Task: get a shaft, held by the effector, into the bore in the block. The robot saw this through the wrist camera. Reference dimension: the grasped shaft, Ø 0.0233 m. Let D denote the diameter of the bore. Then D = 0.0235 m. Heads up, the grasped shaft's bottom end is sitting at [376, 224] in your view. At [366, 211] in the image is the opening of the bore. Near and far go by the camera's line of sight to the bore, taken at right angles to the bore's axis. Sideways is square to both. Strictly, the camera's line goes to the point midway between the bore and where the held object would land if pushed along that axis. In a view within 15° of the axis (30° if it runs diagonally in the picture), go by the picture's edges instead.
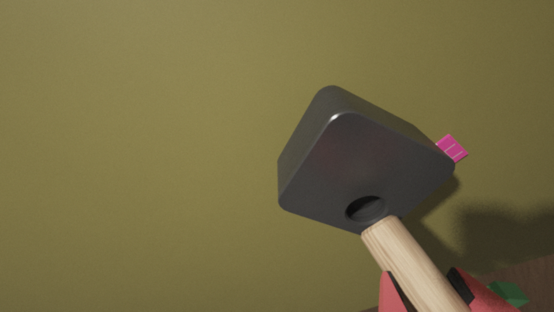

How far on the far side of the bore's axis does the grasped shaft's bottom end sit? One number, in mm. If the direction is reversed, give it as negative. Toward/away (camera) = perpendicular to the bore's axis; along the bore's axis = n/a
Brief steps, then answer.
Leading end at [376, 224], bore at [366, 211]
Gap along the axis ≈ 11.6 mm
Pushed straight in, it lands at [369, 208]
Its miss has a component of 1.7 px towards the camera
Scale that way ≈ 1.09 px/mm
Offset = 1.7 / 1.09 = 1.6 mm
So: -1.6
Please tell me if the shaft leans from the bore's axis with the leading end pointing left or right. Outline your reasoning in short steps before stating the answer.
Leading end at [376, 224]
30 mm back along its center line: [415, 278]
If it were straight, that would be at [400, 277]
The difference has a component of 14.5 px right
At about 2.22 px/mm, that's 14.5 / 2.22 = 6.5 mm
Its rear end leans asin(6.5 / 30) = 13° that way, so its leading end points left
So: Left
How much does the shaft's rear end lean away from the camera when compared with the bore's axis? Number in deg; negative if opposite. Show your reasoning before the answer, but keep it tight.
If it were straight, the shaft would be seen about 55° from end-on
It's seen about 87° from end-on
Its rear end leans 87 - 55 = 32° away from the camera, so its leading end points towards the camera
So: +32
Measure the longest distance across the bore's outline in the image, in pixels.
40 px
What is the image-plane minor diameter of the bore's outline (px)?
25 px
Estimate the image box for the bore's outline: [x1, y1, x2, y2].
[347, 197, 386, 224]
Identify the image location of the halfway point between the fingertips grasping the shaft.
[418, 272]
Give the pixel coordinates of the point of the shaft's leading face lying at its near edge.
[377, 221]
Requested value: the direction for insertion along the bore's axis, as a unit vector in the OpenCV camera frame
[-0.01, -0.56, 0.83]
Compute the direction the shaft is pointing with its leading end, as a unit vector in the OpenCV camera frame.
[-0.45, -0.75, 0.48]
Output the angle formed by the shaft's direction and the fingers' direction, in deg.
34°
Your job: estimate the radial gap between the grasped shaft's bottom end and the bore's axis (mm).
2.6 mm
